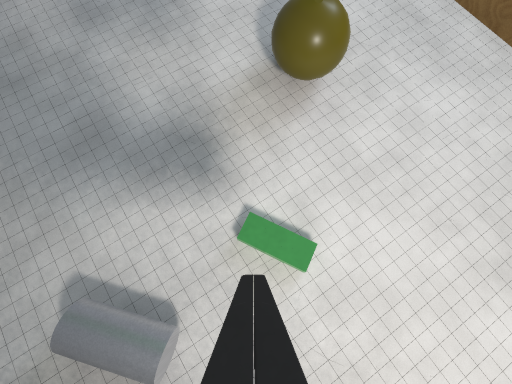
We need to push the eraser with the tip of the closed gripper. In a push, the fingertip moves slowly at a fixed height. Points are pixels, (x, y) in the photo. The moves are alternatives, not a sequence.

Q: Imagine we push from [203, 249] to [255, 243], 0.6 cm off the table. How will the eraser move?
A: It slides, and turns clockwise by about 10° (seen from above).

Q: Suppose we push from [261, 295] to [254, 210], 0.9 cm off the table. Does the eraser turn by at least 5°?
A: Yes

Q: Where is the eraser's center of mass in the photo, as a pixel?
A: [276, 241]

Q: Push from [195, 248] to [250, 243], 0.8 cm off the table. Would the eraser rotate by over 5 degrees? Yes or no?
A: Yes

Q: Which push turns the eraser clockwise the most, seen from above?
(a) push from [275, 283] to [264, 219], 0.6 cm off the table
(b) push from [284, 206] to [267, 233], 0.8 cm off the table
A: (a)

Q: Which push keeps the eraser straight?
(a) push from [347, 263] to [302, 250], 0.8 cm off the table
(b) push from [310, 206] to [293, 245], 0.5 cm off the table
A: (a)

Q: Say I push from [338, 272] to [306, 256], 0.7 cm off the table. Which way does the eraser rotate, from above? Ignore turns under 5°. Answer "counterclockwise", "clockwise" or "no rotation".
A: no rotation

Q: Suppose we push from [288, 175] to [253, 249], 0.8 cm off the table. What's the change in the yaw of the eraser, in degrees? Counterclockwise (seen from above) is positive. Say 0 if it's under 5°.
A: 53

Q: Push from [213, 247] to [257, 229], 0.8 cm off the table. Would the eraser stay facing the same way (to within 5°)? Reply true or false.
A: false
